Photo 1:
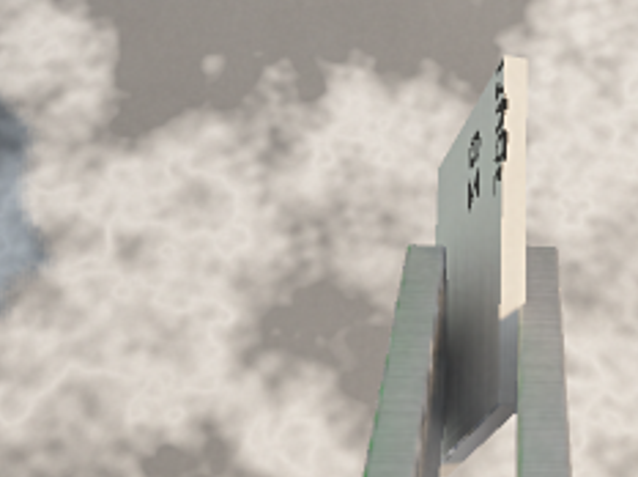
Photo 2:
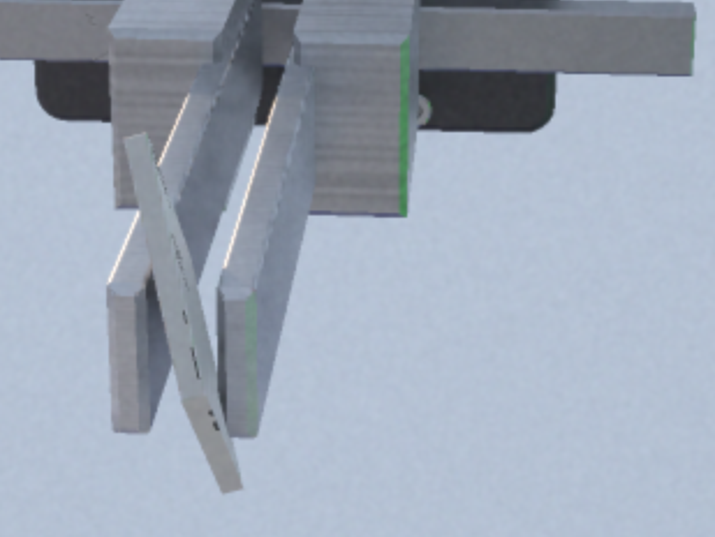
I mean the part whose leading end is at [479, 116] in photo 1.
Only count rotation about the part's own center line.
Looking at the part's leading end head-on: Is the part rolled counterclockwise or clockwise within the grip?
Counterclockwise
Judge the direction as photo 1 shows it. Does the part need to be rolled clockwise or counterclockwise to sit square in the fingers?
Counterclockwise
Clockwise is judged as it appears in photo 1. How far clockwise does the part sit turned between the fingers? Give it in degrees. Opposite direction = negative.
+17
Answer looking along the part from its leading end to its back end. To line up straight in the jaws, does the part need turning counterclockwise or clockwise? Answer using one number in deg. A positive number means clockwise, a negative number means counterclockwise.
+17
